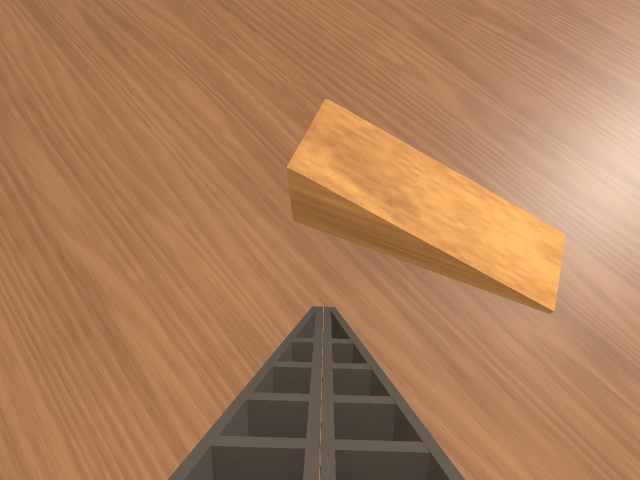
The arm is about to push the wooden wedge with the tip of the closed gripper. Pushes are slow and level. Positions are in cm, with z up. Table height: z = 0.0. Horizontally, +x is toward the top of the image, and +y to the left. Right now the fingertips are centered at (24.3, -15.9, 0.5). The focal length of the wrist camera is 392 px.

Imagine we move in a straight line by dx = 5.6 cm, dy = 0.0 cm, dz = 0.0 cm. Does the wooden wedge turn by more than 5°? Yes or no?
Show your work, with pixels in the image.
The push goes from (323, 320) to (321, 182).
In the image, it goes mostly up.
The center of mass is at (396, 201). Projected to the push's height, it's at (394, 210).
The push's line passes left of the center of mass.
Pushing up, left of the center of mass, turns it clockwise.
Answer: Yes
